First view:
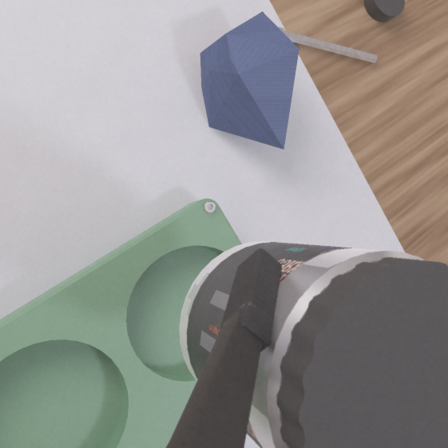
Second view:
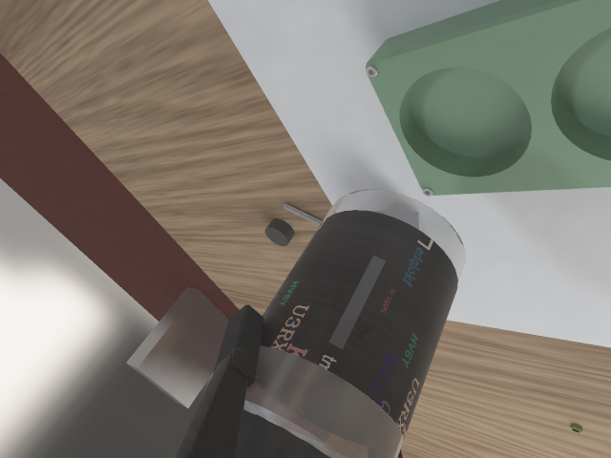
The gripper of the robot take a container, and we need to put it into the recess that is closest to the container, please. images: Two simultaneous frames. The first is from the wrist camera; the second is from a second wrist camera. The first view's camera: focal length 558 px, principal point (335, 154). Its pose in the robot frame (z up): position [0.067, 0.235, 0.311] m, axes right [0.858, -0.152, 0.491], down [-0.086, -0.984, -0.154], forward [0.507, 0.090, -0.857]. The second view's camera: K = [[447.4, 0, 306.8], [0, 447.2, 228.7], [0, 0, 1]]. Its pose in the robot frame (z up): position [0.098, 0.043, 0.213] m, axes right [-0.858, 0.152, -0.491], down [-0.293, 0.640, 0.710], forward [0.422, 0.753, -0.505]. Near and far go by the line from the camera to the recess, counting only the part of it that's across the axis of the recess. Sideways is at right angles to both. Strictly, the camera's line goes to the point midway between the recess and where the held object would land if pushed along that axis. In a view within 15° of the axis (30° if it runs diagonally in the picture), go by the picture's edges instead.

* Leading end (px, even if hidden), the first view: (257, 320)
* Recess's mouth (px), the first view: (195, 311)
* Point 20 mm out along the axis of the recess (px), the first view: (206, 315)
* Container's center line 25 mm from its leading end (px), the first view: (282, 331)
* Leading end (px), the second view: (394, 240)
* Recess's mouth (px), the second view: (460, 127)
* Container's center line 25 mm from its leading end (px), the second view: (372, 285)
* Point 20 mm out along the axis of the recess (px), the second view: (447, 151)
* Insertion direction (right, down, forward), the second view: [0.49, -0.71, 0.50]
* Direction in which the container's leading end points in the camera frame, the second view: [0.46, -0.70, 0.55]
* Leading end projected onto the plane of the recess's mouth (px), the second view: (454, 130)
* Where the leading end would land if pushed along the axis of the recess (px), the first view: (200, 304)
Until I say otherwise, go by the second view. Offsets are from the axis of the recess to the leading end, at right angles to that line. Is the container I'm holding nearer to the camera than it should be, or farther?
It's farther than it should be.
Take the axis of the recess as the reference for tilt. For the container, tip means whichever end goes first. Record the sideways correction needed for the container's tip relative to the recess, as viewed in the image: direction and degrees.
Right, 2°
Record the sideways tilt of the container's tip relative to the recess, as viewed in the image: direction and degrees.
Left, 2°
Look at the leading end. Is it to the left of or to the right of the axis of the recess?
Left
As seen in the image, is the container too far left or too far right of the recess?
Too far left
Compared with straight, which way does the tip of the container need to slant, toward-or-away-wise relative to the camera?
Toward the camera
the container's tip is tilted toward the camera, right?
no
